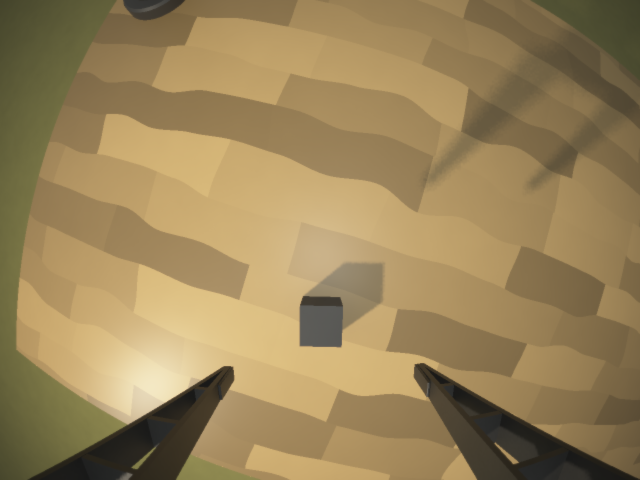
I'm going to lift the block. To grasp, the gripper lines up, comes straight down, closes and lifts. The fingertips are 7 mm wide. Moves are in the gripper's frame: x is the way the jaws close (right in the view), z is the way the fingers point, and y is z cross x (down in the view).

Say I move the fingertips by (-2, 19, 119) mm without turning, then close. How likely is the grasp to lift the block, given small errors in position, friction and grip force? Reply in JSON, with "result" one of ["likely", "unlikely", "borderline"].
{"result": "borderline"}
